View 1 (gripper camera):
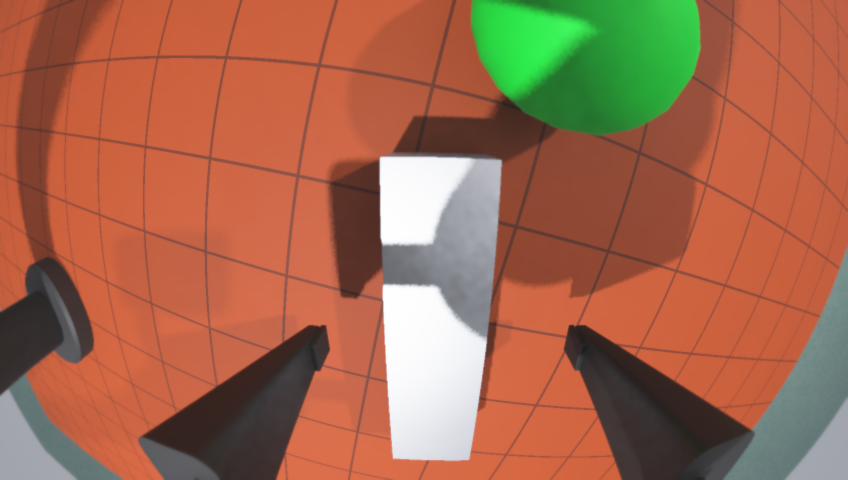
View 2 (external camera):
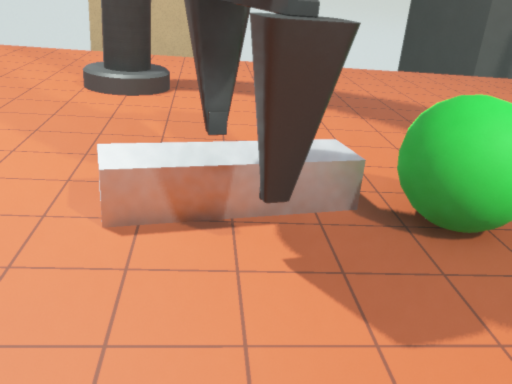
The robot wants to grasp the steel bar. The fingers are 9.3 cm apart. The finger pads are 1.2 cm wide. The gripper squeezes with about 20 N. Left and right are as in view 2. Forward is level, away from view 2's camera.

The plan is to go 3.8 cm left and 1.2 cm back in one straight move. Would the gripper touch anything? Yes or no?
No
